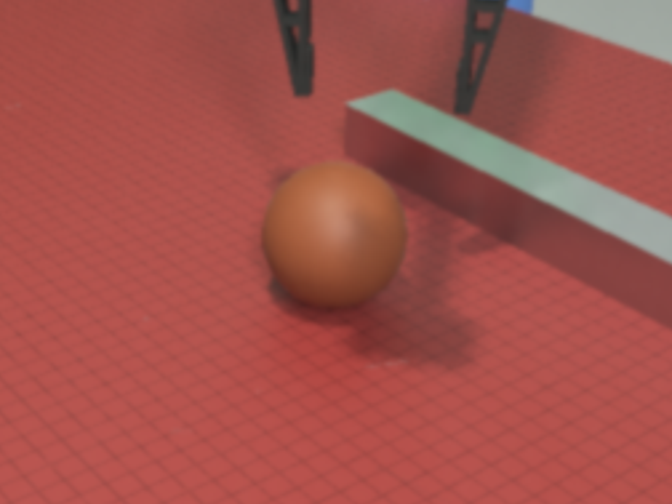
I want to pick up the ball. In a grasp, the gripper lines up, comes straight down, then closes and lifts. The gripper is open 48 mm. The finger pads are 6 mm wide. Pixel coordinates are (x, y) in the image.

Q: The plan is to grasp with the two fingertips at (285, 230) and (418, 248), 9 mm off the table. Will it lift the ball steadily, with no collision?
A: No.
